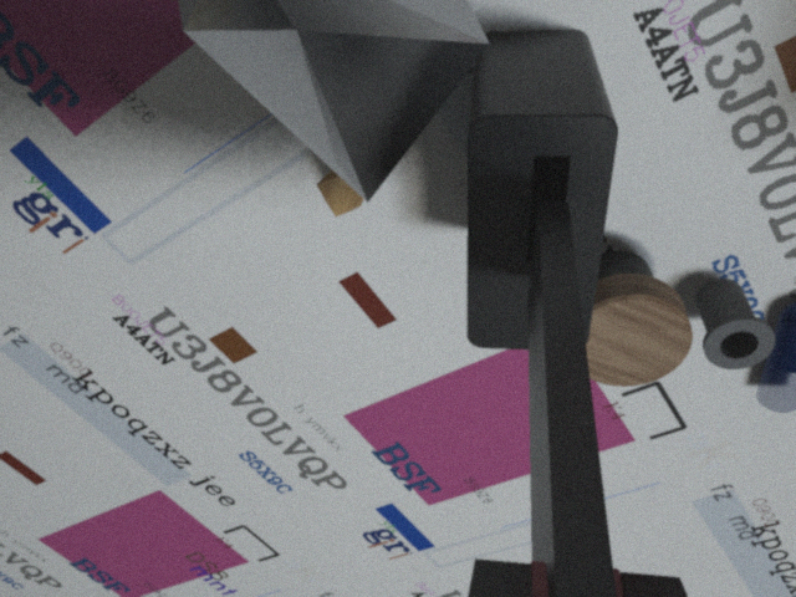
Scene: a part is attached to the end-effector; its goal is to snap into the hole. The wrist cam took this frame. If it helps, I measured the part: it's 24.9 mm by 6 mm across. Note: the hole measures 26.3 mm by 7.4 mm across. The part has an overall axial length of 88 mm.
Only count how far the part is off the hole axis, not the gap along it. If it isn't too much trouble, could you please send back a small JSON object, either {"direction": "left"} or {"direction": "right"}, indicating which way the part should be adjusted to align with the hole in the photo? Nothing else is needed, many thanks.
{"direction": "right"}

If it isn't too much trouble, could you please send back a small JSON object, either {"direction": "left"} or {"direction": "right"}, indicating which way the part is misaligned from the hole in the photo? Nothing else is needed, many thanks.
{"direction": "left"}

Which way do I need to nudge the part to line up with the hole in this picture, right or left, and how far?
Right, 0.9 mm

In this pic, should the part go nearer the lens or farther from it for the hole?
Nearer

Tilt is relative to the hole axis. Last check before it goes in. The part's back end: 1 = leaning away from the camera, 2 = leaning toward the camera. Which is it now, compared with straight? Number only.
2
